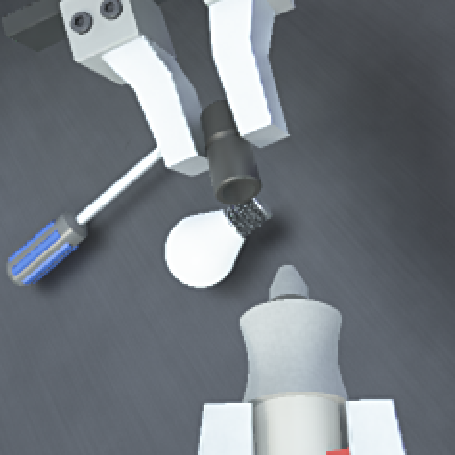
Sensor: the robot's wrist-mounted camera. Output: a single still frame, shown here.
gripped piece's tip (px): (287, 268)
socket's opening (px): (238, 191)
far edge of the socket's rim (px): (240, 200)
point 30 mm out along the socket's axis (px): (267, 323)
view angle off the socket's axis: 56.2 deg
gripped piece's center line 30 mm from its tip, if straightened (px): (331, 440)
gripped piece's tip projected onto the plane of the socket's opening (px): (261, 167)
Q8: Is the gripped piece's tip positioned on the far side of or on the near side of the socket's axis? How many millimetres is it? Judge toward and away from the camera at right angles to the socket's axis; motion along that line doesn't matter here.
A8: near side, 7 mm
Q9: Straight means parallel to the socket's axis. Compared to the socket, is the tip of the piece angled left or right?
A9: Right.
